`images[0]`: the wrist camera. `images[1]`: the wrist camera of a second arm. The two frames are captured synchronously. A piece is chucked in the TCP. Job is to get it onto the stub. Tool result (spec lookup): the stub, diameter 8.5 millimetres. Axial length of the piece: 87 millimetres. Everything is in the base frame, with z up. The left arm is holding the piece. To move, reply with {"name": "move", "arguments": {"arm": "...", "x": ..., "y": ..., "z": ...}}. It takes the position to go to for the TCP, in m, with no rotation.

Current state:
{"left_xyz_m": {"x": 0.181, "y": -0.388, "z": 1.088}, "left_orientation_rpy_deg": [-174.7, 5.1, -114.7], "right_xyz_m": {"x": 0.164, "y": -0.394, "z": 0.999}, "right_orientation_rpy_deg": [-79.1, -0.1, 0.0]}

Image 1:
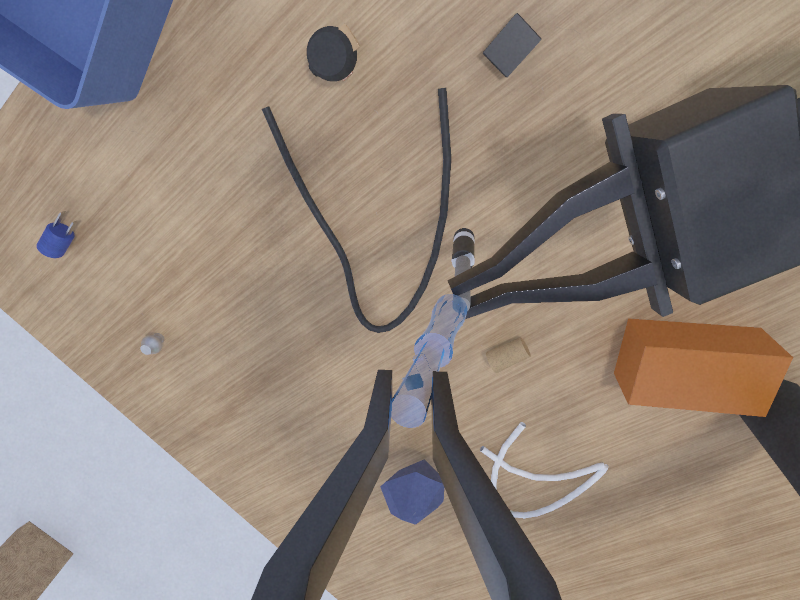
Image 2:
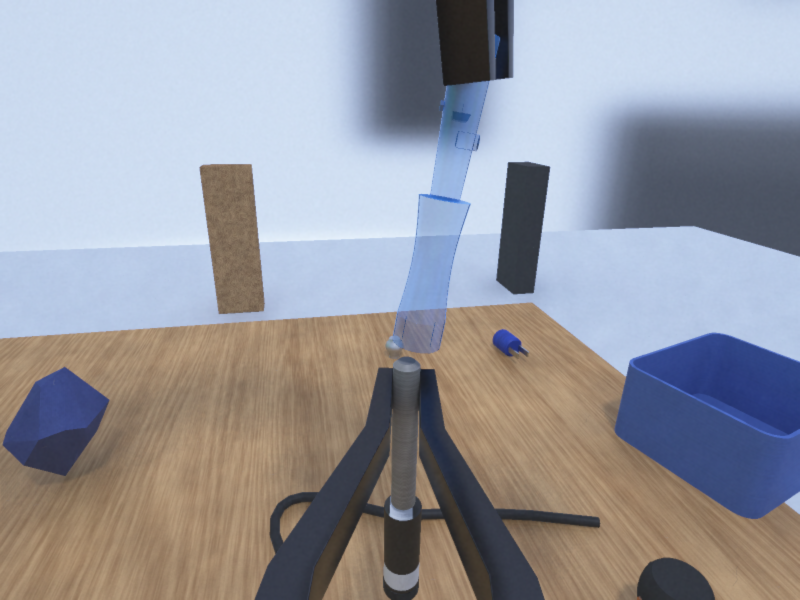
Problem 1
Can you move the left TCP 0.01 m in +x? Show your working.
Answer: Now at {"x": 0.181, "y": -0.388, "z": 1.088}
Move by {"x": 0.010, "y": 0.000, "z": 0.000}
x: 0.181 + 0.010 = 0.191
y: -0.388 + 0.000 = -0.388
z: 1.088 + 0.000 = 1.088
Answer: {"name": "move", "arguments": {"arm": "left", "x": 0.191, "y": -0.388, "z": 1.088}}
